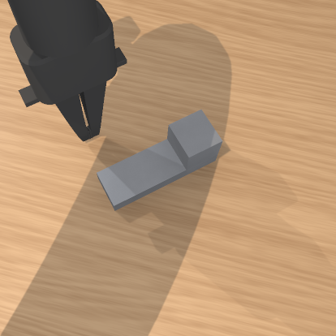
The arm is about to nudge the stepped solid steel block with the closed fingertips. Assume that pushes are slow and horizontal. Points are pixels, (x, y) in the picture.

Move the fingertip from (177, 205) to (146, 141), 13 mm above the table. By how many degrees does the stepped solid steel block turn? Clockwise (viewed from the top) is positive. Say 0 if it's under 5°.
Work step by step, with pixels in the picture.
In the picture, it goes mostly up.
The center of mass is at (170, 156).
The push's line passes left of the center of mass.
Pushing up, left of the center of mass, turns it clockwise.
Answer: 41
